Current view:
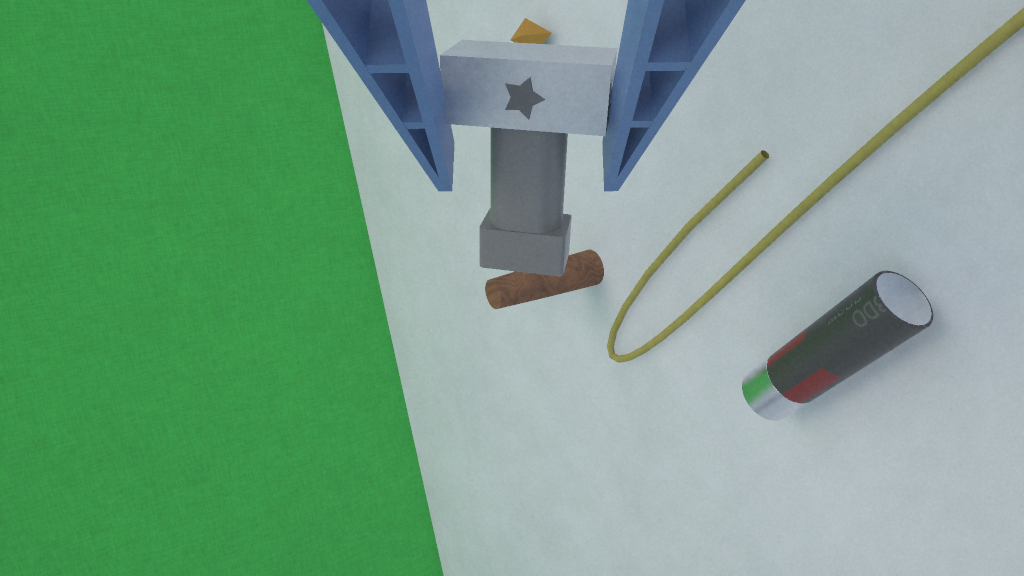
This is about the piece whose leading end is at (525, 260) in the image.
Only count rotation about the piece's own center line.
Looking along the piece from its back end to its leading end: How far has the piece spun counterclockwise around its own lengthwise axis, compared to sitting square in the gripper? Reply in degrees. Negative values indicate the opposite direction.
-10

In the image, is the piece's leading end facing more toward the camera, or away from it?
away
